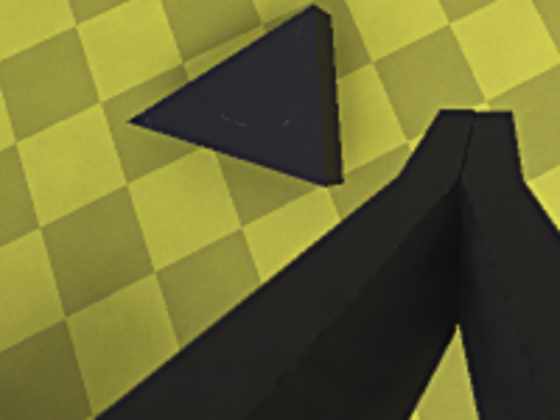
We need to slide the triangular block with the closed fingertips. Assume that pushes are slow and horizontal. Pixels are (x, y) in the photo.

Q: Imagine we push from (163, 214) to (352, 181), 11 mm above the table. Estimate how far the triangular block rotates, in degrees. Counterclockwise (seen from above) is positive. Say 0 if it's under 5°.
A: 21

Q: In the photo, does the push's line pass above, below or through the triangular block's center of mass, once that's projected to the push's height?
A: Below it

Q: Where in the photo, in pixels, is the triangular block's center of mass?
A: (267, 104)
